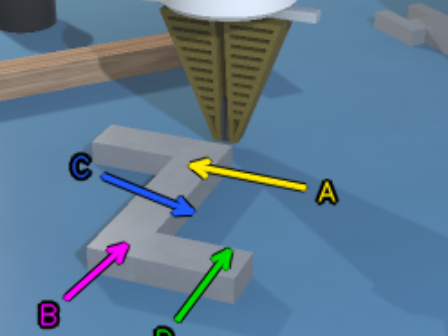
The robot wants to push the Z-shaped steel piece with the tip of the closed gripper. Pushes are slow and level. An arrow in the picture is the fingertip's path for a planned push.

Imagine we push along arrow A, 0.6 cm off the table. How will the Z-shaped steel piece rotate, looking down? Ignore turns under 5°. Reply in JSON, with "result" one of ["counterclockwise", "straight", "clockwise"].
{"result": "counterclockwise"}

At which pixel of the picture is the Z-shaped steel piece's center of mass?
[165, 203]

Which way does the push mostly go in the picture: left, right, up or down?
left

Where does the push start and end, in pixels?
From [303, 187] to [192, 165]
